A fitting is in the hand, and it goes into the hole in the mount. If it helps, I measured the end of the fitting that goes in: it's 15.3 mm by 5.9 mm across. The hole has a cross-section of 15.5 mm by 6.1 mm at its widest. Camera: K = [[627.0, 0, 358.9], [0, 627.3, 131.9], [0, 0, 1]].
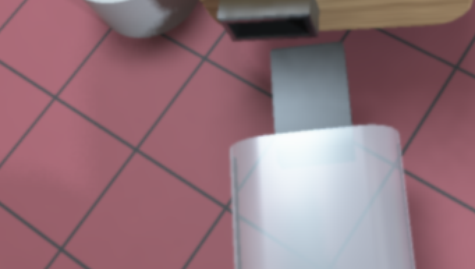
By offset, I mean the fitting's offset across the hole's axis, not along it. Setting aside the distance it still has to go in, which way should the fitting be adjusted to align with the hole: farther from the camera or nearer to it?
Nearer
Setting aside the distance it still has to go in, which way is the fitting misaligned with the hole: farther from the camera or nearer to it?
Farther
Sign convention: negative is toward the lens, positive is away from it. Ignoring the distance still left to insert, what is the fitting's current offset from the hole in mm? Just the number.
2.4
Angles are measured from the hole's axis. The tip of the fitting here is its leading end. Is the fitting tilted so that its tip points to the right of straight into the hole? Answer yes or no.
no
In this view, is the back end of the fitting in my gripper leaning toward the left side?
No
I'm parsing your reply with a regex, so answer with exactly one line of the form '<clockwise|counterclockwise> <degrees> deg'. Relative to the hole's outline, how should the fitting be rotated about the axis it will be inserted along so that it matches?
counterclockwise 4 deg
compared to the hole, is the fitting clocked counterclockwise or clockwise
clockwise
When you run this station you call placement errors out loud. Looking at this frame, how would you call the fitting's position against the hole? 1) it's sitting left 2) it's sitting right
2
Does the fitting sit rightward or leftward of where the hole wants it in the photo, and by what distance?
Rightward, 8.4 mm
